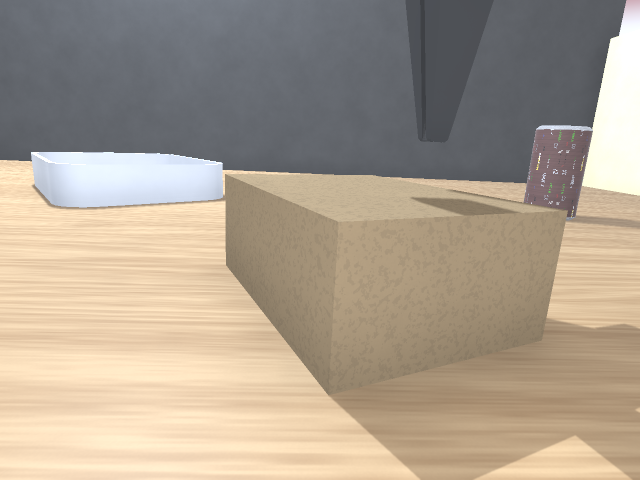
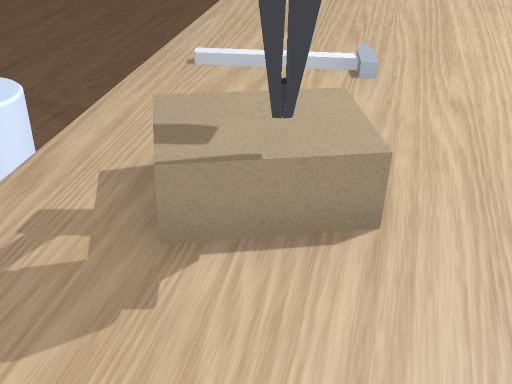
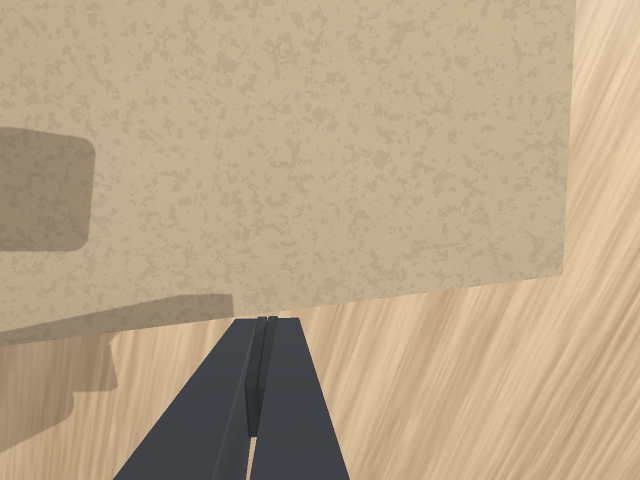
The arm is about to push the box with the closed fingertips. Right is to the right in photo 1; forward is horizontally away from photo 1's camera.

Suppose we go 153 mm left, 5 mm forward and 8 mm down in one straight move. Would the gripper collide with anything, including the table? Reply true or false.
false
